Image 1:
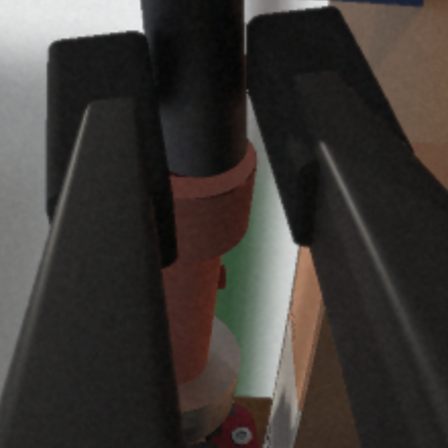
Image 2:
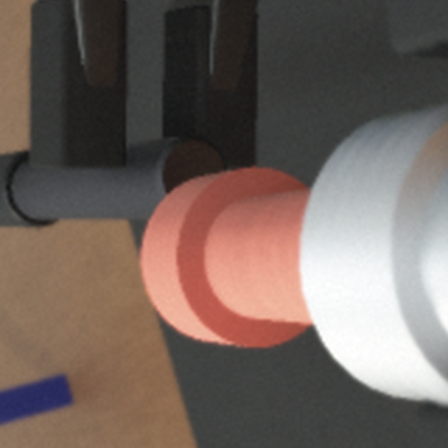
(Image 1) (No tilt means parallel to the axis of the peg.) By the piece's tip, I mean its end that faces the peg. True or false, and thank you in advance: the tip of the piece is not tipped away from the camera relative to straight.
False

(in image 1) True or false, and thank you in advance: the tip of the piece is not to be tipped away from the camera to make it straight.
True

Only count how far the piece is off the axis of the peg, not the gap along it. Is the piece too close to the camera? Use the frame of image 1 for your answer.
No.

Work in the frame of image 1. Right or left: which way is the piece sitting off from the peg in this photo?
left

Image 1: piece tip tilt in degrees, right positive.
7

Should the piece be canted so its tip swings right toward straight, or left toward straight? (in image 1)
Left
